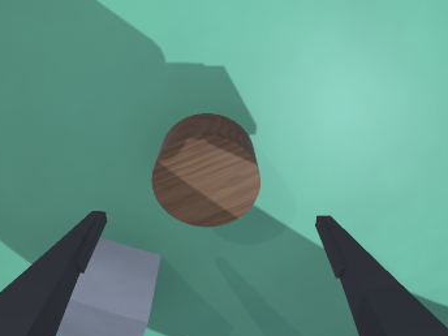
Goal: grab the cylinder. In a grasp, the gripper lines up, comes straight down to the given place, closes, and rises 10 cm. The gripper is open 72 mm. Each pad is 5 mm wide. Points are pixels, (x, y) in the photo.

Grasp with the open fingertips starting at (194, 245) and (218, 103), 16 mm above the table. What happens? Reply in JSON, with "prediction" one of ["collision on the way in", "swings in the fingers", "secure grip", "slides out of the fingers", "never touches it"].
{"prediction": "secure grip"}
